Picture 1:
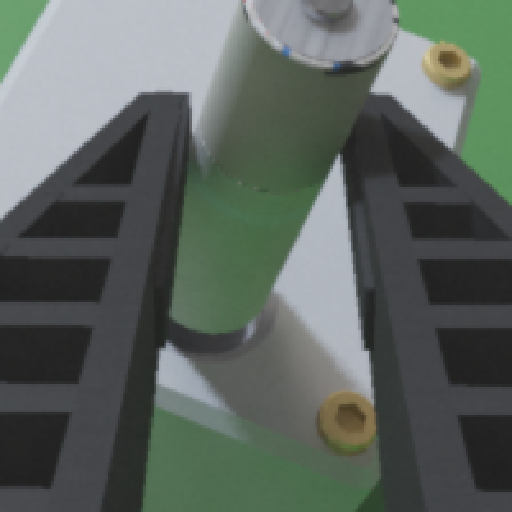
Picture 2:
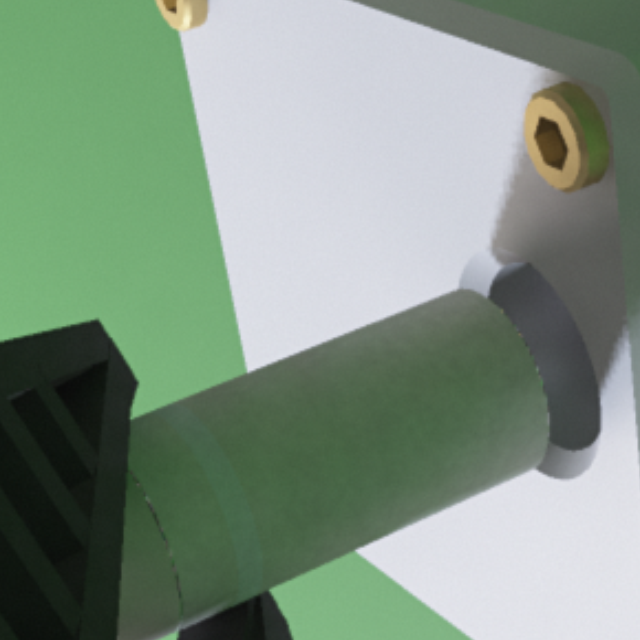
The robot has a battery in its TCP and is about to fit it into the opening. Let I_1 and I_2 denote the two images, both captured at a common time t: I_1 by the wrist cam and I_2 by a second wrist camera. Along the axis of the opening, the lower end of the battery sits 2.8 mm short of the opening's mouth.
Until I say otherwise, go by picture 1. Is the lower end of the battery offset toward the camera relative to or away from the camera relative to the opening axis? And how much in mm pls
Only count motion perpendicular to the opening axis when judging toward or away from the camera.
0 mm
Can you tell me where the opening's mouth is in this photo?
(204, 289)
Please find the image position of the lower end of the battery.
(208, 277)
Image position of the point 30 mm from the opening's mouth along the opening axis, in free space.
(264, 146)
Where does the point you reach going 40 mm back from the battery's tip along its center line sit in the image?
(295, 70)
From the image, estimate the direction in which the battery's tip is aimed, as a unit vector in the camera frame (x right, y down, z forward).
[-0.23, 0.65, 0.72]
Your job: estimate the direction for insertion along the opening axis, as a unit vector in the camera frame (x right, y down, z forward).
[-0.23, 0.65, 0.72]
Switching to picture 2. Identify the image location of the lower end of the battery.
(495, 379)
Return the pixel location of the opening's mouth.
(526, 365)
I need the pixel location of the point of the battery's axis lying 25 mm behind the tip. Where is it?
(194, 508)
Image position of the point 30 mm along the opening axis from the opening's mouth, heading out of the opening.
(165, 519)
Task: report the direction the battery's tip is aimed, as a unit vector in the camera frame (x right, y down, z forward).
[0.83, -0.38, 0.41]
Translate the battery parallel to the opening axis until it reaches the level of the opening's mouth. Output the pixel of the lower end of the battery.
(526, 366)
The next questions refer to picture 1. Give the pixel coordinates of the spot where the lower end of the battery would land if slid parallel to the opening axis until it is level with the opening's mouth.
(203, 289)
